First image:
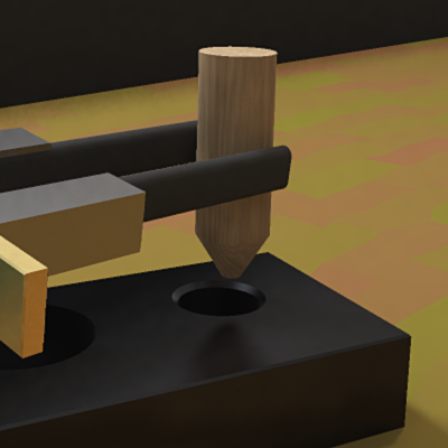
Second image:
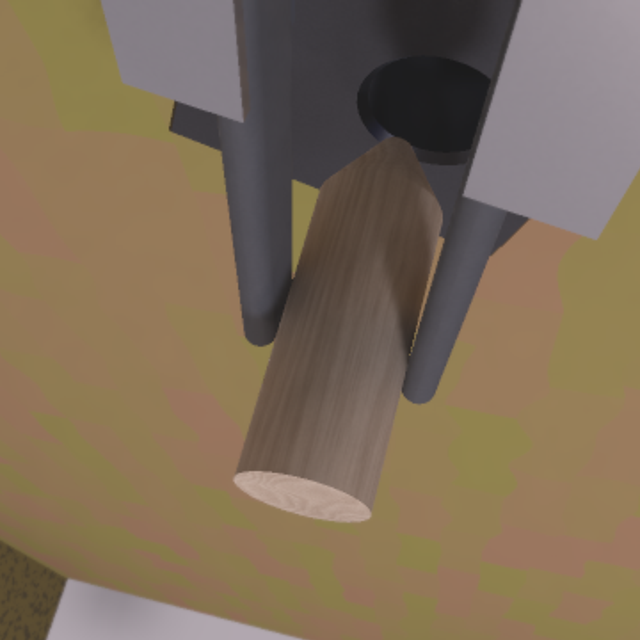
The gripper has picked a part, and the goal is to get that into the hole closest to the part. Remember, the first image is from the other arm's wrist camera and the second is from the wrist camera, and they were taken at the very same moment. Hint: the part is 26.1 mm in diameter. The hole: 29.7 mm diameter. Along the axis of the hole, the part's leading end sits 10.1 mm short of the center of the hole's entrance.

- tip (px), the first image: (231, 275)
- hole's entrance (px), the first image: (219, 297)
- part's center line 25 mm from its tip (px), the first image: (233, 206)
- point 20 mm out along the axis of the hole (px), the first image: (220, 244)
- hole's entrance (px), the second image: (433, 114)
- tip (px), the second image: (396, 147)
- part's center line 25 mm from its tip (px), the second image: (369, 248)
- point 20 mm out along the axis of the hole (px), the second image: (412, 192)
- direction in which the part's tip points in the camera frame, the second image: [0.26, -0.91, 0.31]
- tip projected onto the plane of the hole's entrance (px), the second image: (407, 108)
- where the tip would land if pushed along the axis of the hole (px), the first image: (230, 302)
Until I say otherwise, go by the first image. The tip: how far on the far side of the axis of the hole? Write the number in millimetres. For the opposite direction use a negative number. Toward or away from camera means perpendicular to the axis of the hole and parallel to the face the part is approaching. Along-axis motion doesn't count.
-4.0
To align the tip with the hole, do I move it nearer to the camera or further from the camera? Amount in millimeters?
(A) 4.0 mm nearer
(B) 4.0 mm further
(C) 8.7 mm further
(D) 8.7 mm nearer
B
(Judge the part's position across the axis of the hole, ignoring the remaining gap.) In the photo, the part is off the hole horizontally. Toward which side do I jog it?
The left side
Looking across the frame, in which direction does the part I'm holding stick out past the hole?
To the right.
